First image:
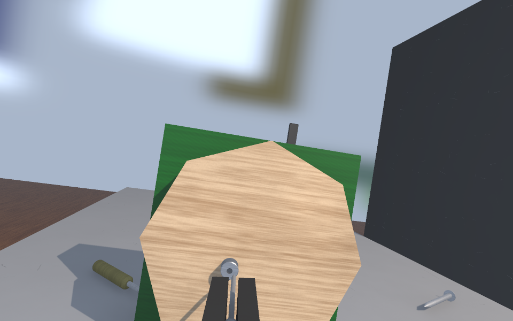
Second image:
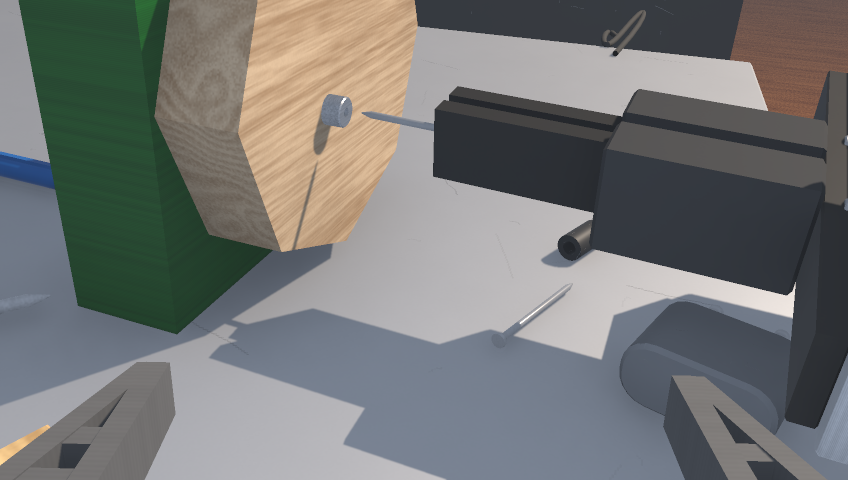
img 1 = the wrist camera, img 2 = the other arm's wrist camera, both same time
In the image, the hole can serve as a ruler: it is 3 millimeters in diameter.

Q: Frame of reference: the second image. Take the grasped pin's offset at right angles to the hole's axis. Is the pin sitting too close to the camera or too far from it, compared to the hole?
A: Too far
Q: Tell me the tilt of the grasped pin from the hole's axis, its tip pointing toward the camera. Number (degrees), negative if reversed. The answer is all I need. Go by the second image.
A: -2
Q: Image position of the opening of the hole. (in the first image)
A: [229, 271]
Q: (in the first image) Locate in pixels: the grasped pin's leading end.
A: [233, 274]
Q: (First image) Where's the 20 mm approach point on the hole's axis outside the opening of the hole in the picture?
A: [229, 289]
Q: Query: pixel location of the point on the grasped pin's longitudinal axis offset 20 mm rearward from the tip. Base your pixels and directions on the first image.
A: [232, 294]
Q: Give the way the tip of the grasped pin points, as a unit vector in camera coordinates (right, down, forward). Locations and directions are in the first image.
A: [-0.05, -0.01, 1.00]
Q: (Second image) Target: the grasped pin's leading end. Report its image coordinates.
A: [361, 112]
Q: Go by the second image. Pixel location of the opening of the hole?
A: [346, 112]
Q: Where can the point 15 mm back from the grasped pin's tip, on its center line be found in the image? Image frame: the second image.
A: [407, 122]
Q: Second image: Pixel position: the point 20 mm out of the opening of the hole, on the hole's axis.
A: [409, 123]
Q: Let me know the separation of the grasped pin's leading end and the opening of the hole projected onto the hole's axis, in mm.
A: 3.9
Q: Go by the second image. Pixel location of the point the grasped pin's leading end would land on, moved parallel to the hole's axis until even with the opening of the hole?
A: [349, 110]
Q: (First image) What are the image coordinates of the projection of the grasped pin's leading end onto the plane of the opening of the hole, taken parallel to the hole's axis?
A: [233, 271]
